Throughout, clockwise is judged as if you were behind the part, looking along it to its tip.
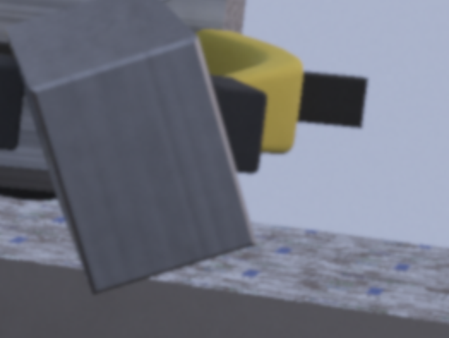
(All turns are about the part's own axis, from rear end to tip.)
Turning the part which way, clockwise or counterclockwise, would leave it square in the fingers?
Counterclockwise
